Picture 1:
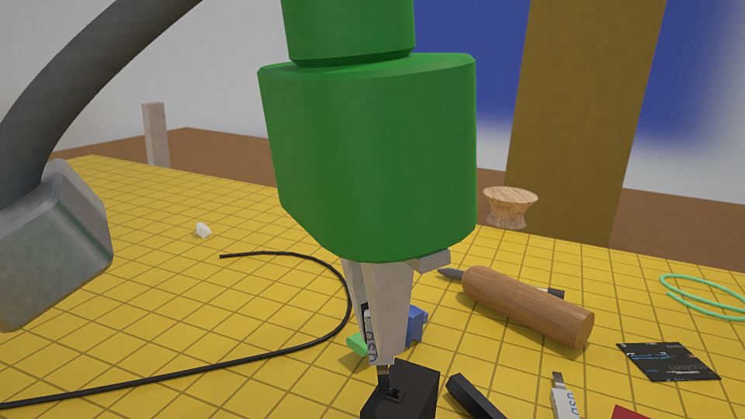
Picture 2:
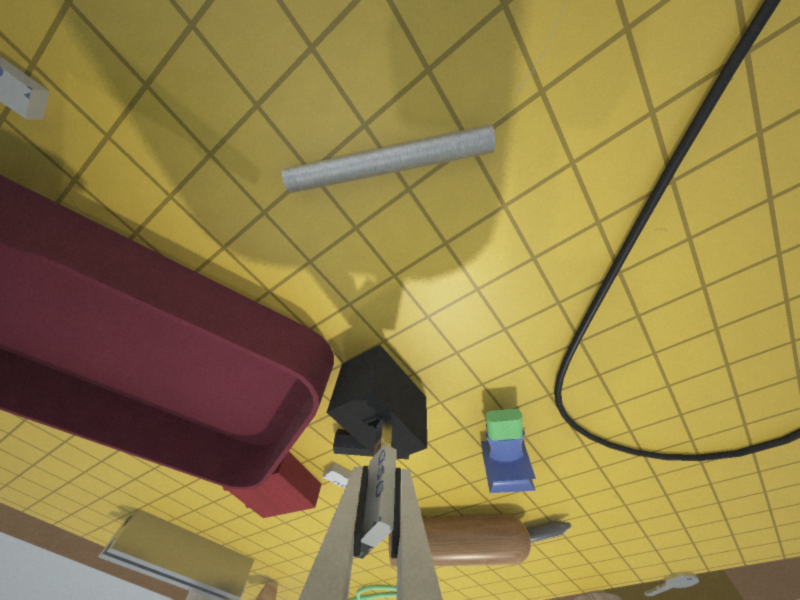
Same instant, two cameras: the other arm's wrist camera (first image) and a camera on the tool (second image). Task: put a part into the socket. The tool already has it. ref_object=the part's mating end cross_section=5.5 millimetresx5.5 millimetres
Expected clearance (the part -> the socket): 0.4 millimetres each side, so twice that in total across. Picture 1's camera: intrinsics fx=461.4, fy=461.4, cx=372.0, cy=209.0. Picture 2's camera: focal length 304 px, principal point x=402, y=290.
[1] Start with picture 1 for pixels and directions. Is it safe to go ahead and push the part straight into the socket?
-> No. Swing the part's back end 8° to the right and 3° away from the viewer, pivoting on its tip. Roll it 23° clockwise, as seen from its back end. Move the part 4.9 mm to the right and 1.7 mm toward the viewer. Then guide it straight in.
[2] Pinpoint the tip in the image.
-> x=384, y=387
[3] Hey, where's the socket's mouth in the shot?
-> x=394, y=393
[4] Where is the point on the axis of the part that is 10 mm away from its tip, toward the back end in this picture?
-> x=383, y=371
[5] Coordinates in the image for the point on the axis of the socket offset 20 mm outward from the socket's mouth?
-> x=397, y=358
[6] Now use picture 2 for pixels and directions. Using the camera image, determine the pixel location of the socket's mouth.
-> x=376, y=425
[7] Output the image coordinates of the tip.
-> x=385, y=423
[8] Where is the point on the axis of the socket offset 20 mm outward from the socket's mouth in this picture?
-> x=370, y=470
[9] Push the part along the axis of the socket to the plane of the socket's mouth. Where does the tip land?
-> x=385, y=421
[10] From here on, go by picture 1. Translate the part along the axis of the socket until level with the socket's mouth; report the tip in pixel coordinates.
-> x=384, y=389
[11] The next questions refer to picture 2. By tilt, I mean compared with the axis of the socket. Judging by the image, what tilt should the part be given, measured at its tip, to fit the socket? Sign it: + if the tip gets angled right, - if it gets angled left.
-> 2°
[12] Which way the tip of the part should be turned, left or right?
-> It should be turned to the right.
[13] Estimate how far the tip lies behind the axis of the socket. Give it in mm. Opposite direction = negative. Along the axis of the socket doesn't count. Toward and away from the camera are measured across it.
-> -3.4
